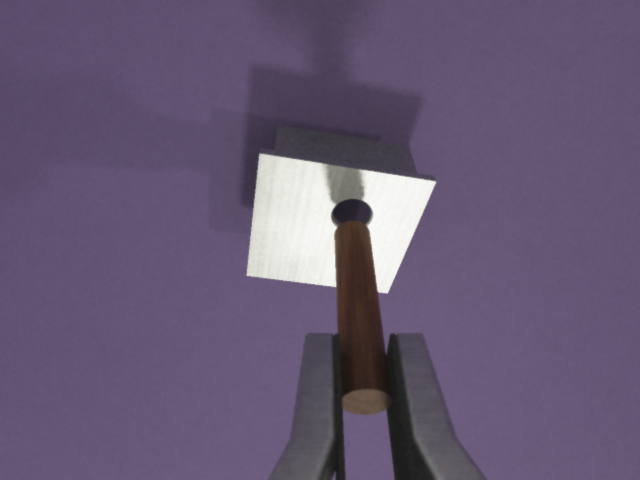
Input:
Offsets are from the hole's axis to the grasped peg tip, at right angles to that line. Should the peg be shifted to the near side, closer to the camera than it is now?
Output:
No
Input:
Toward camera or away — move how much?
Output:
0.9 mm away from the camera.
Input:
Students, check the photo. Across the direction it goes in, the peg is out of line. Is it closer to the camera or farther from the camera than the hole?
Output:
Closer
